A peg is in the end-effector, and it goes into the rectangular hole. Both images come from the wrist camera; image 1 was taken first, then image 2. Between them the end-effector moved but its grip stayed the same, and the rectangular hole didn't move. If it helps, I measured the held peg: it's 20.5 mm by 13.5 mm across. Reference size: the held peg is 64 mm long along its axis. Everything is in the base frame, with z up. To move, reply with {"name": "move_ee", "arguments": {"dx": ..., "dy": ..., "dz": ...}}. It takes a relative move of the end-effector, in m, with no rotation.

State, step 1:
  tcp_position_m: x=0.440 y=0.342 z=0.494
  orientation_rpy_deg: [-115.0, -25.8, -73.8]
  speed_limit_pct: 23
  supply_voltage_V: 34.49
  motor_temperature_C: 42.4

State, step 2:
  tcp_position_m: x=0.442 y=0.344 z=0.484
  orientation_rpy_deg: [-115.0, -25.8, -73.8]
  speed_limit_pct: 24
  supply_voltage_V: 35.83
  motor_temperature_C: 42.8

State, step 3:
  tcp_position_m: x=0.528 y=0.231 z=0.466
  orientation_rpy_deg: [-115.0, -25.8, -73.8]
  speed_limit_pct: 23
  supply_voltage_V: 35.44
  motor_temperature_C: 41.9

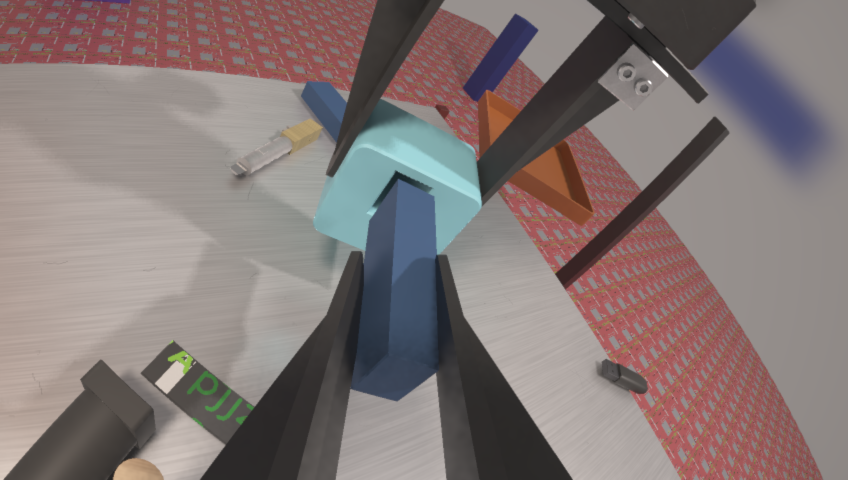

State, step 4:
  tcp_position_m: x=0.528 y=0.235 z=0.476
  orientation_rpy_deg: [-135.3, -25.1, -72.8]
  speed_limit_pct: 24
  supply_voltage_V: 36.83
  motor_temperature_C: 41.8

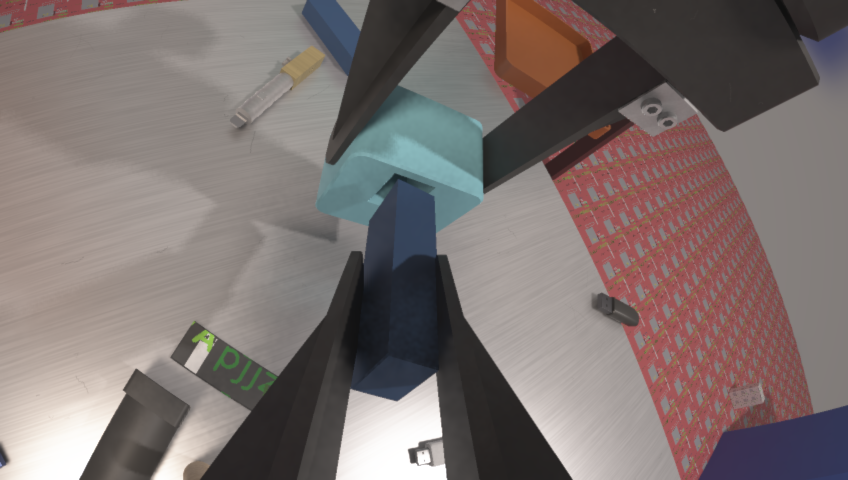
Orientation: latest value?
[-135.3, -25.1, -72.8]
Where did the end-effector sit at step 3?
x=0.528 y=0.231 z=0.466
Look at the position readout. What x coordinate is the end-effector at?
0.528
